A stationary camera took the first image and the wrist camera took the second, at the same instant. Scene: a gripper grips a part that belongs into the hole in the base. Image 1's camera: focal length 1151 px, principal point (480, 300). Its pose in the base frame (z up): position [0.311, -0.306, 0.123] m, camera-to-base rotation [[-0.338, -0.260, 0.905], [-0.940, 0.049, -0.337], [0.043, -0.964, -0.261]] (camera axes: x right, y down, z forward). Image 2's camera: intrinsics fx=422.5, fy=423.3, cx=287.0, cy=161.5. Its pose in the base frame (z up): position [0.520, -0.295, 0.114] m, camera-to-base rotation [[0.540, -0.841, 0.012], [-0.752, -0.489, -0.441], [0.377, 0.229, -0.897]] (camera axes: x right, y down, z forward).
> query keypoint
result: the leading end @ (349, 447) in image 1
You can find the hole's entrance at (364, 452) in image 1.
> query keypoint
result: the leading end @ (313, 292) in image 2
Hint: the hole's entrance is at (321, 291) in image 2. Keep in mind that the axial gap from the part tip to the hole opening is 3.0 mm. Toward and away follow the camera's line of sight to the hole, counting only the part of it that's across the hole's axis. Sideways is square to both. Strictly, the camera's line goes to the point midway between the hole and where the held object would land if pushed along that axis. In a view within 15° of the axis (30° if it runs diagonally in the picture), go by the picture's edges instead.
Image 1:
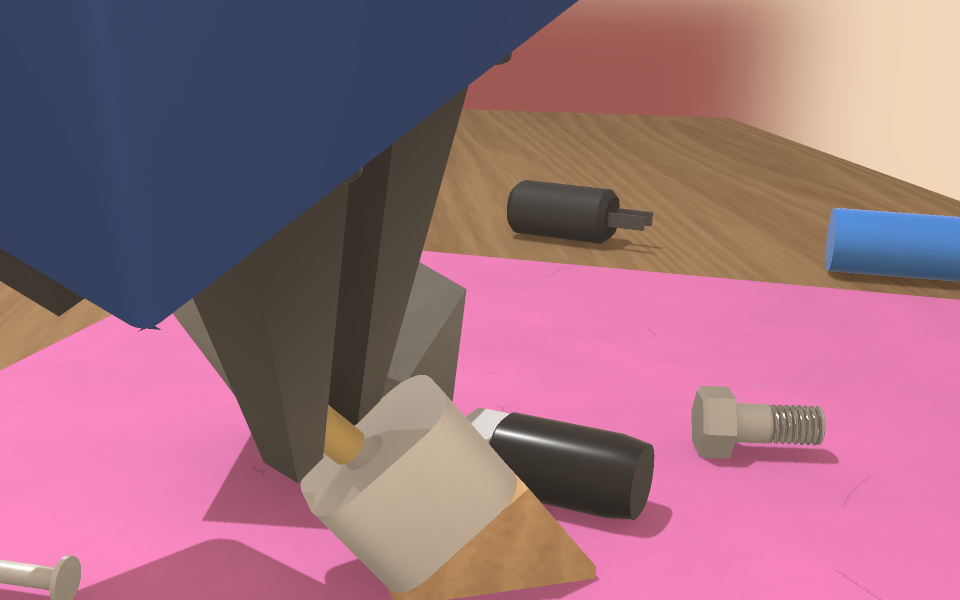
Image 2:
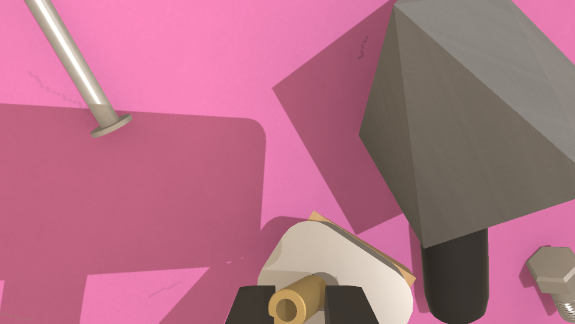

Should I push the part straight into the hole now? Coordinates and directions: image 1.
Not yet. Tilt the part's back end 6.9° right and 6.4° away from the camera, pivoting on its leading end. Move the part 1.4 mm right. Then push it straight in.
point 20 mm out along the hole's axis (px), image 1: (294, 378)
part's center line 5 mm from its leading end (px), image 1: (330, 432)
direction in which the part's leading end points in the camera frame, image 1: [0.61, 0.59, 0.53]
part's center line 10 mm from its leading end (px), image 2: (298, 302)
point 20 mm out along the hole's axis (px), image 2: (308, 309)
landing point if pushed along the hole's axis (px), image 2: (315, 289)
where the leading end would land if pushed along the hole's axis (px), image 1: (359, 458)
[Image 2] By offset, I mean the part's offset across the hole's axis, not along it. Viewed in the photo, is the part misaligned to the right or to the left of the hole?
Left
